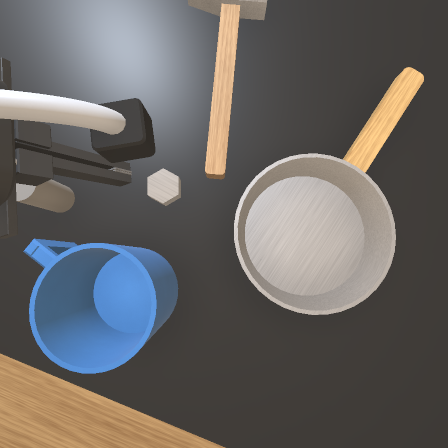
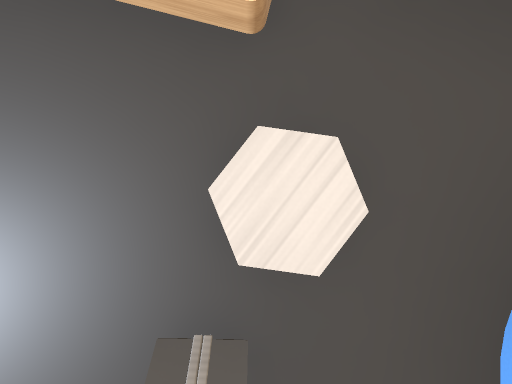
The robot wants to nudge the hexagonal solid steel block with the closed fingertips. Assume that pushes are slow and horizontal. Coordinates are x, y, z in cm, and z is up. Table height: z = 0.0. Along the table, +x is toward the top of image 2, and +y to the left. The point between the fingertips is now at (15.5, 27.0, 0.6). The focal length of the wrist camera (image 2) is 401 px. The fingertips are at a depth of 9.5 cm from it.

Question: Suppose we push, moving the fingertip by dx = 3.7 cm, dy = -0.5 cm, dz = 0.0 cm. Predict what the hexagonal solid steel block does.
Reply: It slides, and turns clockwise by about 25° (seen from above).
